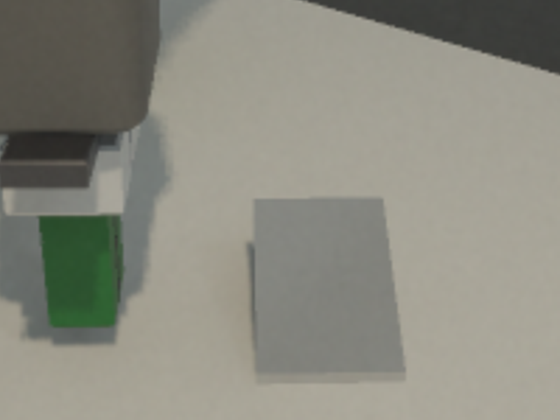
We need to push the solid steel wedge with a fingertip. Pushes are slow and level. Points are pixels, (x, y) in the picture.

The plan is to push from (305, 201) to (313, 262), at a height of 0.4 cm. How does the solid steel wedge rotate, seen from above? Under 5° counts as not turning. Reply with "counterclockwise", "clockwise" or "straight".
straight
